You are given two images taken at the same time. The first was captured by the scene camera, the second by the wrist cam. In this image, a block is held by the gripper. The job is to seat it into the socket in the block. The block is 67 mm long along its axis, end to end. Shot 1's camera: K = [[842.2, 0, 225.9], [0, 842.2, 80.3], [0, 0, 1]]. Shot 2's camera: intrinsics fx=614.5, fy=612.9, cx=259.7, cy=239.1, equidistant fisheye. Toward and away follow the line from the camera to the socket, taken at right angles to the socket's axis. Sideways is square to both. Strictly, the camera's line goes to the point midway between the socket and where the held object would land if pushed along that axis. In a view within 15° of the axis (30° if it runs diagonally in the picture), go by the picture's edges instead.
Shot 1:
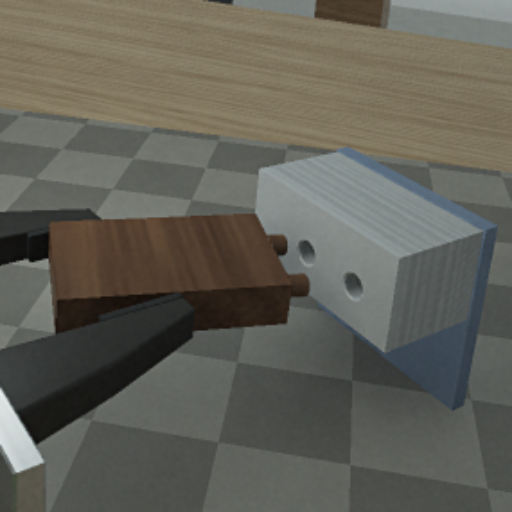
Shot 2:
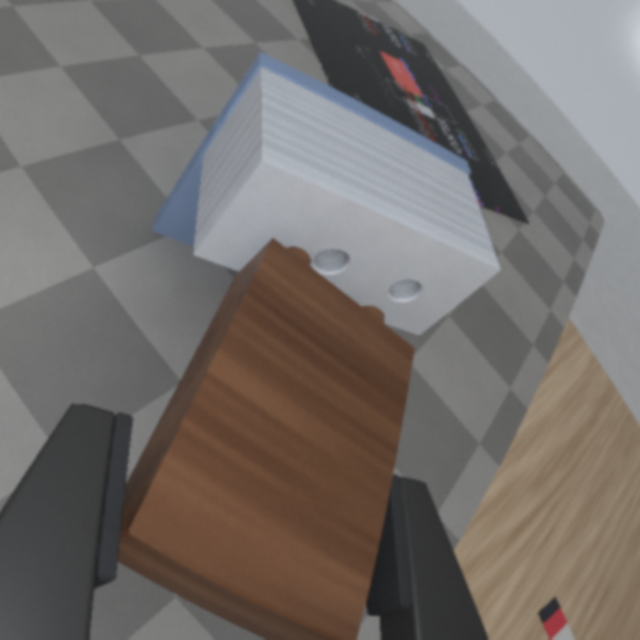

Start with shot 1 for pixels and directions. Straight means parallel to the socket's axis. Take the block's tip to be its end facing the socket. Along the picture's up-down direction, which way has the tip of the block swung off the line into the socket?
Downward

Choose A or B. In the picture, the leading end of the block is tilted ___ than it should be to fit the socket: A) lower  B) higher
A

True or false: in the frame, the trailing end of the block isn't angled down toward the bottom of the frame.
True

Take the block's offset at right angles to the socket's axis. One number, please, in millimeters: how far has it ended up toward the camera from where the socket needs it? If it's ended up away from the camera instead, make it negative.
-7.6 mm

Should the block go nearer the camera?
Yes

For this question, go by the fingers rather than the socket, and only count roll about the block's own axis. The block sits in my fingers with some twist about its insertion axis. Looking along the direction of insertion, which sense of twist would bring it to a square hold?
Counterclockwise

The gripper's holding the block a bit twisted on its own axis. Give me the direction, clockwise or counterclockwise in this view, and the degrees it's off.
Clockwise, 4°

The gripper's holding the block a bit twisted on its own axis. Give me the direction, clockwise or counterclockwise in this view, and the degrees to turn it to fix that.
Counterclockwise, 4°

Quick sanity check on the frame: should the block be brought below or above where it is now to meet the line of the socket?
Below

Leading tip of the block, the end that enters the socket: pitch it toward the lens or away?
Away

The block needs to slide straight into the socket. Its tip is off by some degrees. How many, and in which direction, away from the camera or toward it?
16 degrees, toward the camera.

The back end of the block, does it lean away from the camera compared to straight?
Yes

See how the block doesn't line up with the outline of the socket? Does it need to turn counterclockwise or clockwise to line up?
counterclockwise

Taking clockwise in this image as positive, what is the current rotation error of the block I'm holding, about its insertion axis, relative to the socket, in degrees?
+4°
